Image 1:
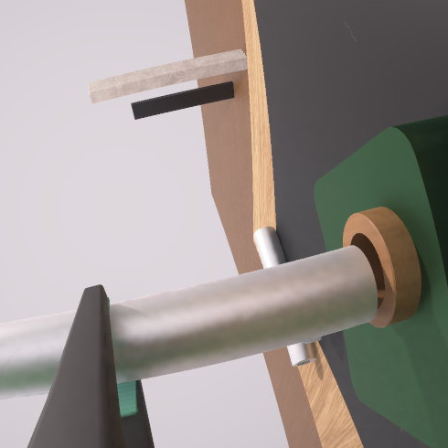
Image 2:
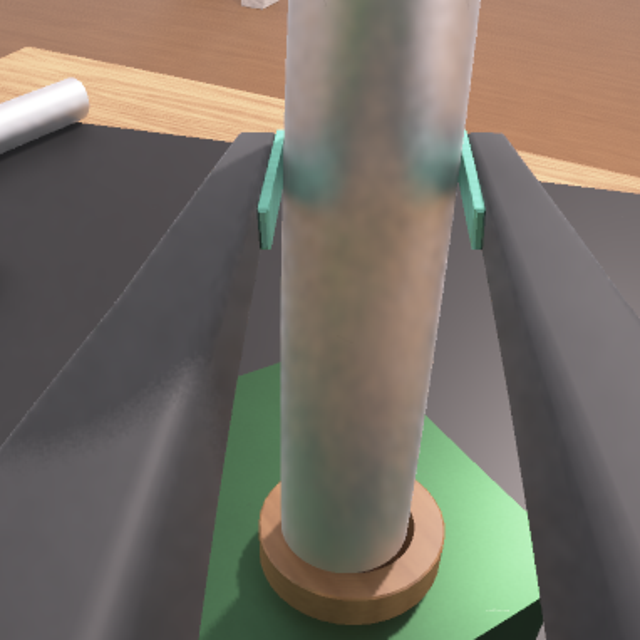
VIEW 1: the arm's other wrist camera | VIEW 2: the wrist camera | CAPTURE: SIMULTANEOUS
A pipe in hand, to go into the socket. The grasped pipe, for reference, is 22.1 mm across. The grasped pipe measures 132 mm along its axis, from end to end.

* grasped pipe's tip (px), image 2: (344, 523)
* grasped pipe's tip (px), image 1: (359, 283)
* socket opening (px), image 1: (366, 271)
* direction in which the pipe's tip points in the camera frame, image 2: [-0.08, 0.90, 0.44]
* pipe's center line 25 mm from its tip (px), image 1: (277, 306)
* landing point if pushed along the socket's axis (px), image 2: (343, 534)
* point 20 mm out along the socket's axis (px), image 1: (303, 289)
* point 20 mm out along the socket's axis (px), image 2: (358, 449)
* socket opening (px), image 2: (352, 523)
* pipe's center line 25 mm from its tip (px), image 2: (351, 425)
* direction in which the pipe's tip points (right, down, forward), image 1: [0.97, -0.22, -0.09]
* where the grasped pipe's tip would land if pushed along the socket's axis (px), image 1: (369, 280)

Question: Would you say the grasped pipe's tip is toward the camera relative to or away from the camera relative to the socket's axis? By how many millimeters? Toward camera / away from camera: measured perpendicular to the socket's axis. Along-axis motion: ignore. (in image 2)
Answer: 2.7 mm toward
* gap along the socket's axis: 3.3 mm
